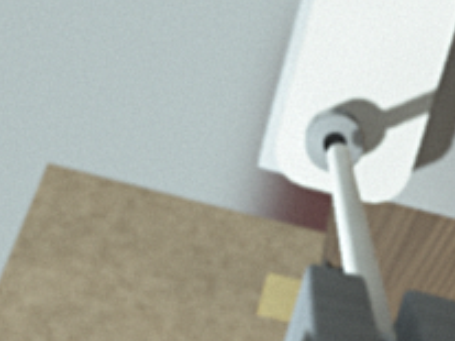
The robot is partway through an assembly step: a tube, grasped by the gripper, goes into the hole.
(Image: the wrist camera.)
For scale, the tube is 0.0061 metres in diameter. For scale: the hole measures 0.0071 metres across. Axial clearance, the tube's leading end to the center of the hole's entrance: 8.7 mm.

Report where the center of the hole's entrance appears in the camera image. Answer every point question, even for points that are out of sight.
x=334, y=143
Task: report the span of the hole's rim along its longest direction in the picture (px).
25 px
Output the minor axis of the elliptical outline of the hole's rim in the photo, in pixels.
24 px
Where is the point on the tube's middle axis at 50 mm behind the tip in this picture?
x=348, y=201
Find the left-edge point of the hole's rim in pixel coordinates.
x=322, y=144
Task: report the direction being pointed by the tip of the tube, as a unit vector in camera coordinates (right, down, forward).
[-0.08, -0.27, 0.96]
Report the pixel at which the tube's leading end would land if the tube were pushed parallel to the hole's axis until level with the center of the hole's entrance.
x=337, y=147
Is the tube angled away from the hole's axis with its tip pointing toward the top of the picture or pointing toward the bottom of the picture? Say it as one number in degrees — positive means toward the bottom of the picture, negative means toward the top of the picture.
0
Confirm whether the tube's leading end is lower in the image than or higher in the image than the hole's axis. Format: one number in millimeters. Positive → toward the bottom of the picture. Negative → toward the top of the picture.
+1.1
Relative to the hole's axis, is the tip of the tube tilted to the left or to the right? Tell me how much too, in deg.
0°
